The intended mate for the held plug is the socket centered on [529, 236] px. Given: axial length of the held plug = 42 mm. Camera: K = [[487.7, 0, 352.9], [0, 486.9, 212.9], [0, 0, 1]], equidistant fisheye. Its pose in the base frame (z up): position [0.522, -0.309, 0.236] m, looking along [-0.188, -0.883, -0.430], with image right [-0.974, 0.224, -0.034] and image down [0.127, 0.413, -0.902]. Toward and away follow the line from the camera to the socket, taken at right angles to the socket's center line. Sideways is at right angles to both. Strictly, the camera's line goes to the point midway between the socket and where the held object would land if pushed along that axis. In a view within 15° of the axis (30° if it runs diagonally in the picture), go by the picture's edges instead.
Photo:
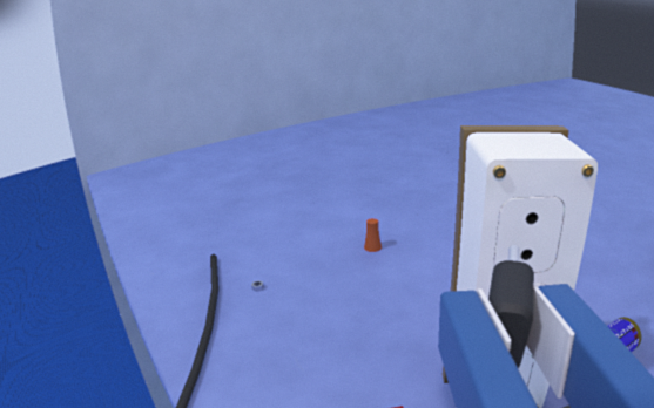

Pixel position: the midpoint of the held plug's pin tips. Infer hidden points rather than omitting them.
(510, 267)
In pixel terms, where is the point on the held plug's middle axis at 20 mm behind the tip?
(508, 301)
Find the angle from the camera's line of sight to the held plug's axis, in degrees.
38.8
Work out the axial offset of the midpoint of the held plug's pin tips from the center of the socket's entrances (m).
0.0298
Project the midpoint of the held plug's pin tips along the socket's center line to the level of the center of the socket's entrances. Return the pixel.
(492, 233)
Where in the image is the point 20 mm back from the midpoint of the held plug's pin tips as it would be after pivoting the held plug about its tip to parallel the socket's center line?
(525, 296)
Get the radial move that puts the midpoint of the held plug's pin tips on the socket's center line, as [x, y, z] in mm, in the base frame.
[-18.0, 4.0, -2.9]
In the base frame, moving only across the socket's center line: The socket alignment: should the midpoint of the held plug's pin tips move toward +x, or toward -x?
-x
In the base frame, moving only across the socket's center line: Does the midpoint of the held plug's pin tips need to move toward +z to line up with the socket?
no
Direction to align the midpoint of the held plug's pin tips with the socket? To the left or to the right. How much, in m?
0.0137 m right
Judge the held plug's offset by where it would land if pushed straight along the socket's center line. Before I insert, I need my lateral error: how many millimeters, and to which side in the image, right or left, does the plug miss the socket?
13.7 mm, left
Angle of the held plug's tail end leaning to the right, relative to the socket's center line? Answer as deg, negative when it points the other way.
-19.0
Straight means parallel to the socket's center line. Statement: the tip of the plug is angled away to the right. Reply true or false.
true
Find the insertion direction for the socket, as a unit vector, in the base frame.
[-0.22, -0.98, 0.00]
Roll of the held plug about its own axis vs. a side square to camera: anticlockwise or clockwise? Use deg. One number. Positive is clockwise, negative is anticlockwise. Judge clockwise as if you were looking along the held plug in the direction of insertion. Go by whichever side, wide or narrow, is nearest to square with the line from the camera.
5.2
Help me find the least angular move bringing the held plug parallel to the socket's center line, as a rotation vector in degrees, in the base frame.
[8, -2, 18]
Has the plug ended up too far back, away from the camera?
No
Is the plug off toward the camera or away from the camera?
toward the camera
